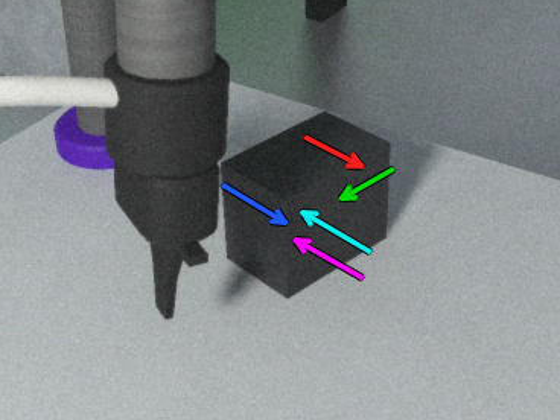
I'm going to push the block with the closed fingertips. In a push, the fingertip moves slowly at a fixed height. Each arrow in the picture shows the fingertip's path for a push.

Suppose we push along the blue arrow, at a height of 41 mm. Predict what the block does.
It slides, and turns counterclockwise by about 40° (seen from above).
